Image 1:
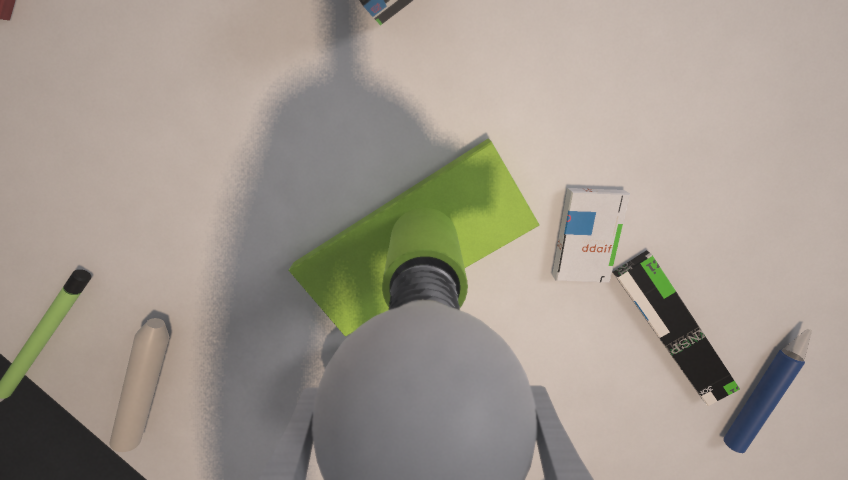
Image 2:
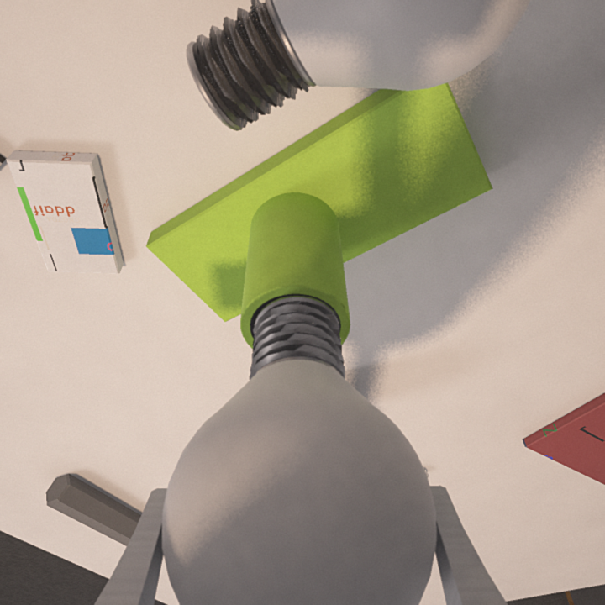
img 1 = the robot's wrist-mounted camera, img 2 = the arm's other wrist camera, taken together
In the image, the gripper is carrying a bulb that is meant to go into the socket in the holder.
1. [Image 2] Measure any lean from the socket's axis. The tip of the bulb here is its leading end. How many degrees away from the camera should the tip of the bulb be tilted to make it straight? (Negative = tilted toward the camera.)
-3°
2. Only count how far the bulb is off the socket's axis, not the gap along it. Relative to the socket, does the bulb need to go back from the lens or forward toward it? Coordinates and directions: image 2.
Back from the lens, 1.1 mm.
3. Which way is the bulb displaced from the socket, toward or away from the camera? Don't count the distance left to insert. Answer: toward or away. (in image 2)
toward
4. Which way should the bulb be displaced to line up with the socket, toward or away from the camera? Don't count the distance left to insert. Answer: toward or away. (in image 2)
away
